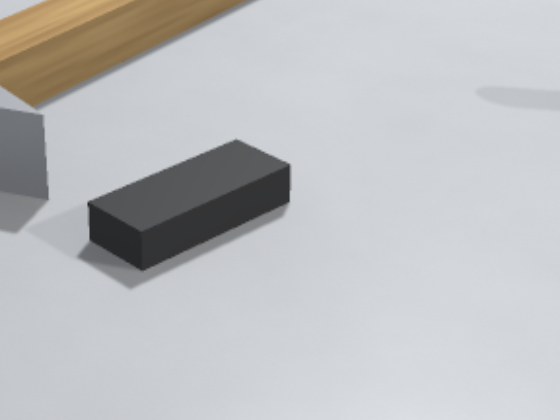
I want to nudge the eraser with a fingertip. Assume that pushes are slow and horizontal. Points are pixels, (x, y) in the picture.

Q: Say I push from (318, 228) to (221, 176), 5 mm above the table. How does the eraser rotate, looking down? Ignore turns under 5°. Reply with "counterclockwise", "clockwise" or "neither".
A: counterclockwise
